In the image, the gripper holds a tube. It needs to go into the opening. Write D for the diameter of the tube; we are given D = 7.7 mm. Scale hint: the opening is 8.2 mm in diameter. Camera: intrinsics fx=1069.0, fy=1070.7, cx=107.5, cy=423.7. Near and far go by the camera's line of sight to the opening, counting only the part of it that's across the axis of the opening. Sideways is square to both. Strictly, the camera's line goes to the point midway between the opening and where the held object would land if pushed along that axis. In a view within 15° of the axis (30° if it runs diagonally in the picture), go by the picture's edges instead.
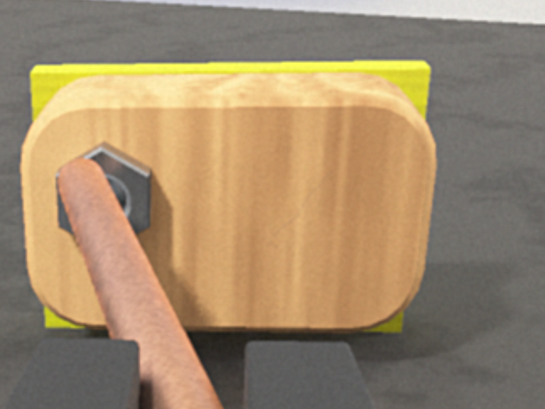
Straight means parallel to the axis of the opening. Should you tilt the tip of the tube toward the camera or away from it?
toward

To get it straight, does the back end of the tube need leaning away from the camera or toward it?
Away from the camera

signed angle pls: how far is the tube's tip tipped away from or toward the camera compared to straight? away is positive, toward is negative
+5.5°

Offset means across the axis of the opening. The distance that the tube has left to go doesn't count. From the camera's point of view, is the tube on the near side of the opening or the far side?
The near side.

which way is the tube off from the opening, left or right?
left

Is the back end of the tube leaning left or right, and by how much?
Right, 12.5°

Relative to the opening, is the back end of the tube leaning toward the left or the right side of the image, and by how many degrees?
Toward the right side, 12.5 degrees
